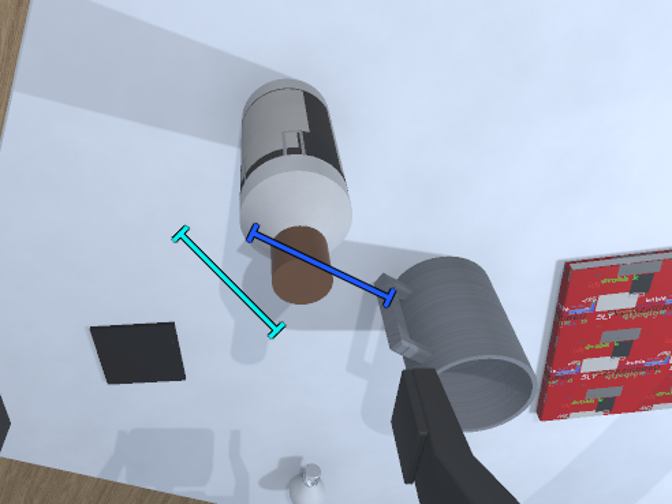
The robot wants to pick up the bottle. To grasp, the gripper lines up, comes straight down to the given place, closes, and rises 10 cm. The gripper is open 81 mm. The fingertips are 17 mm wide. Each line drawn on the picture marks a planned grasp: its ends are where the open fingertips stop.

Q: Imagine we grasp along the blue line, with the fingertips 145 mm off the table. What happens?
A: It's held firmly, and lifts cleanly.
